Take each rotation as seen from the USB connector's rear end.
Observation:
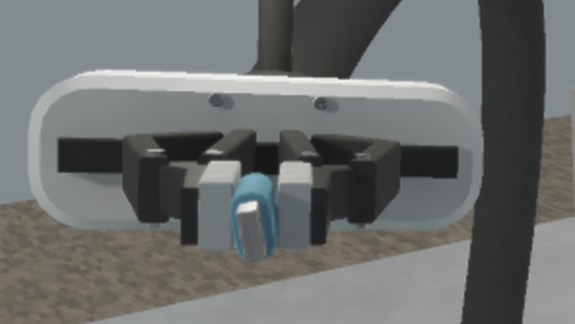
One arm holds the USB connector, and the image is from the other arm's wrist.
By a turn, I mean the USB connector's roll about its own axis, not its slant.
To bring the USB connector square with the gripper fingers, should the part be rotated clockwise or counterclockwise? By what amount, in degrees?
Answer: 11° counterclockwise
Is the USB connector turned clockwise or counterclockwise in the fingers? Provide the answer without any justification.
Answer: Clockwise
